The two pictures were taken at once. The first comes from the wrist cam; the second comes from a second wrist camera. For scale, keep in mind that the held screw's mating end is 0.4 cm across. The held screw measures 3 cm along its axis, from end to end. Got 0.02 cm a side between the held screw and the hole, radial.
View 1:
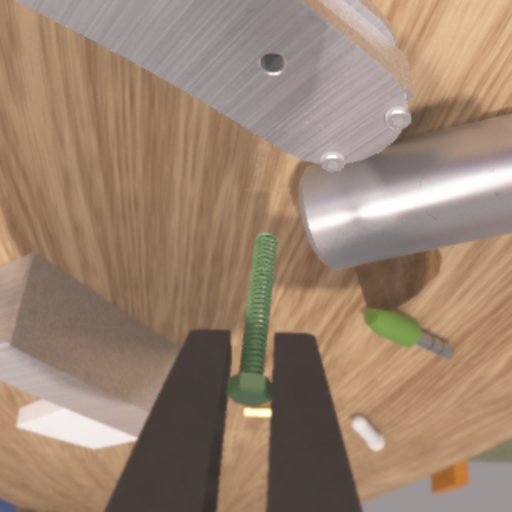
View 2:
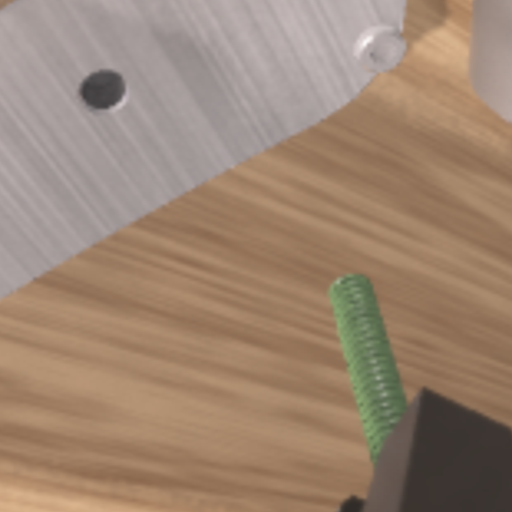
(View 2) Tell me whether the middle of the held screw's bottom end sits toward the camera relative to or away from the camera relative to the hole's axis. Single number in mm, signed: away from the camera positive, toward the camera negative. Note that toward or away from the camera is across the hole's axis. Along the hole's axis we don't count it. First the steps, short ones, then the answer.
View 2: tip at (350, 289), hole at (104, 92)
View 1: tip at (266, 239), hole at (272, 64)
Let g be the gap along the axis, d the offset away from view 2's camera, and s the offset to the right in view 2
s ≈ 16.1 mm
In view 2 it looks 20.6 mm out along the axis: 0.52 g + 0.84 d - 0.12 s = 20.6
In view 1 it looks 1.3 mm across the axis (right is positive): -0.77 d + 0.64 s = 1.3
Solving: g = 24.4 mm, d = 11.7 mm
Answer: 11.7
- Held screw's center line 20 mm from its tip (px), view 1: (255, 338)
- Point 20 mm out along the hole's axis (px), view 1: (266, 141)
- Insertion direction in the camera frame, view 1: [0.03, -0.90, 0.44]
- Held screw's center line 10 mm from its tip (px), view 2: (373, 372)
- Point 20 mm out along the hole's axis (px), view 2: (127, 218)
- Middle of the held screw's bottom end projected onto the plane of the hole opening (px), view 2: (288, 135)
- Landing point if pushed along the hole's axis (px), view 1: (272, 143)
